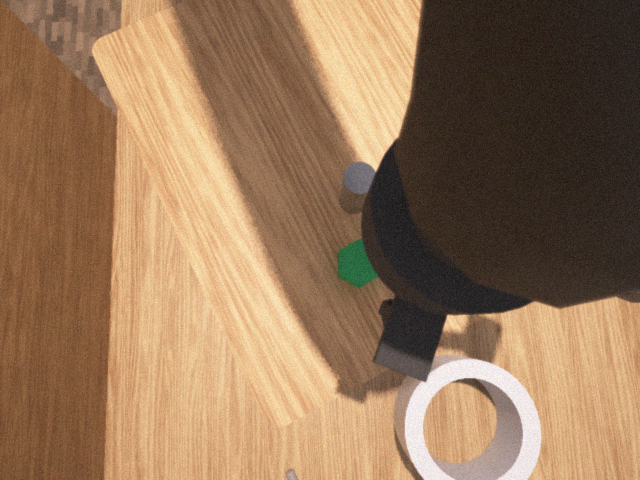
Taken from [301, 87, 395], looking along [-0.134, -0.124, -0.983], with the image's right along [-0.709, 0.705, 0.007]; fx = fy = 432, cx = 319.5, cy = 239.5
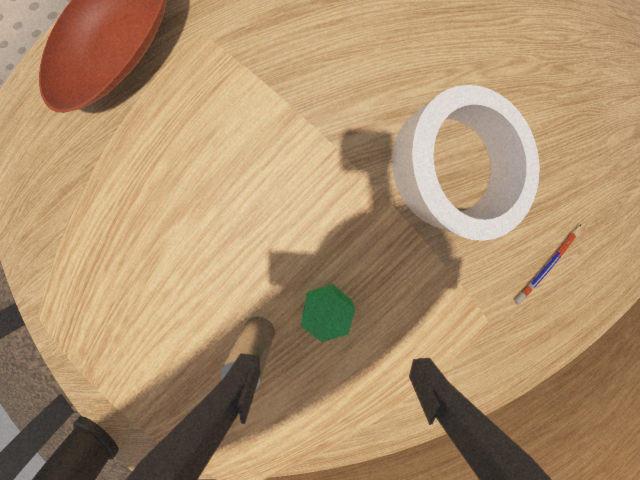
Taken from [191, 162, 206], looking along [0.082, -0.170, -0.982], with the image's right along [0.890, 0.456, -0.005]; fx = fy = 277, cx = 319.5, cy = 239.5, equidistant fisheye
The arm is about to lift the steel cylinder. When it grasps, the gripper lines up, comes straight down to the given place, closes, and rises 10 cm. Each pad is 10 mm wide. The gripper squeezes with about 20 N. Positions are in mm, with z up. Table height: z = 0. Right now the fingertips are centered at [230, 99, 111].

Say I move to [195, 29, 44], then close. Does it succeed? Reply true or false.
true

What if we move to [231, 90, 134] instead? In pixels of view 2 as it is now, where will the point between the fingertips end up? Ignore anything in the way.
[329, 421]

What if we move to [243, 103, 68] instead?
[355, 325]

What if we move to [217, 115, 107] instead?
[326, 324]

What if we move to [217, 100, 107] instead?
[310, 350]

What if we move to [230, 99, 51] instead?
[331, 309]

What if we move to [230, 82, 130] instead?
[316, 426]

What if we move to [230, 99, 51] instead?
[331, 310]
